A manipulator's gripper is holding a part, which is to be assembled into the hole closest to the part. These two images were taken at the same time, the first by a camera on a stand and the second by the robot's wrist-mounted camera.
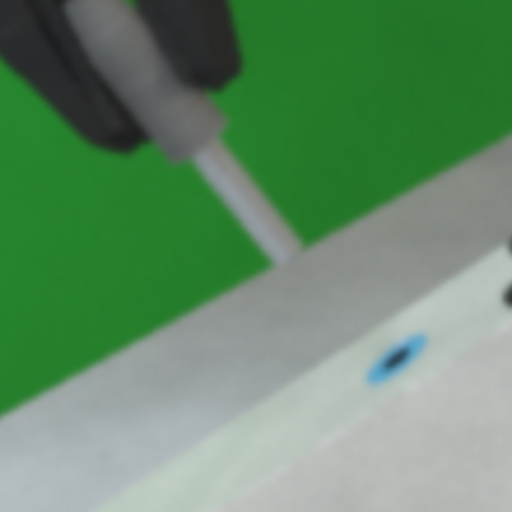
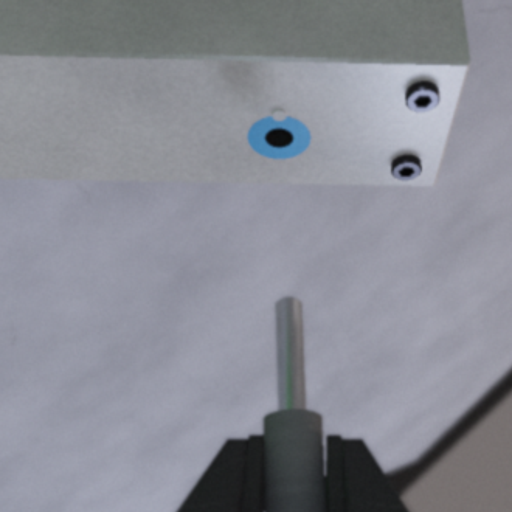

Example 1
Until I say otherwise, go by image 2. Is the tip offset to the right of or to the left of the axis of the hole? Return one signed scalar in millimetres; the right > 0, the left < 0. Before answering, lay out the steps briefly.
Tip at (288, 300), hole at (279, 137)
Gap along the axis ≈ 21.3 mm
Pushed straight in, it lands at (288, 183)
Its miss has a component of 9.6 px to the right
Scale that way ≈ 6.6 px/mm
Offset = 9.6 / 6.6 = 1.5 mm
So: 1.5

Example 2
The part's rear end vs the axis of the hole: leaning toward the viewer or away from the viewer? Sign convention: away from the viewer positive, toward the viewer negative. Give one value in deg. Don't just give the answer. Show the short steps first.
If it were straight, the part would be seen about 60° from end-on
It's seen about 63° from end-on
Its rear end leans 63 - 60 = 3° away from the viewer, so its tip points toward the viewer
So: 3

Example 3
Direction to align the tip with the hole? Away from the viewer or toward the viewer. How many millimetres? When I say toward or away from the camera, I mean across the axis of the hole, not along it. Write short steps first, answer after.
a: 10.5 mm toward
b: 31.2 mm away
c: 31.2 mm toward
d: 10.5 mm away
Image 2: tip at (288, 300), hole at (279, 137)
Image 1: tip at (290, 257), hole at (396, 359)
Let g be the gap along the axis, d the offset away from image 2's camera, and s the offset to the right in image 2
s ≈ 1.5 mm
In image 2 it looks 22.9 mm out along the axis: 0.75 g + 0.66 d - 0.01 s = 22.9
In image 1 it looks 17.0 mm out along the axis: 0.95 g - 0.29 d - 0.1 s = 17.0
Solving: g = 21.3 mm, d = 10.5 mm
So: a

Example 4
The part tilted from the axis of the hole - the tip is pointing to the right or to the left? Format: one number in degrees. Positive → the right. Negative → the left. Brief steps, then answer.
Tip at (288, 300)
20 mm back along its center line: (293, 432)
If it were straight, that would be at (288, 429)
The difference has a component of 5.1 px to the right
At about 7.43 px/mm, that's 5.1 / 7.43 = 0.7 mm
Its rear end leans asin(0.7 / 20) = 2° that way, so its tip points to the left
So: -2
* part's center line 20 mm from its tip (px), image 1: (188, 127)
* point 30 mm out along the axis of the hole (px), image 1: (245, 173)
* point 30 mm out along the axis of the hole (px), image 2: (277, 318)
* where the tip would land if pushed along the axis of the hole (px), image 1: (400, 391)
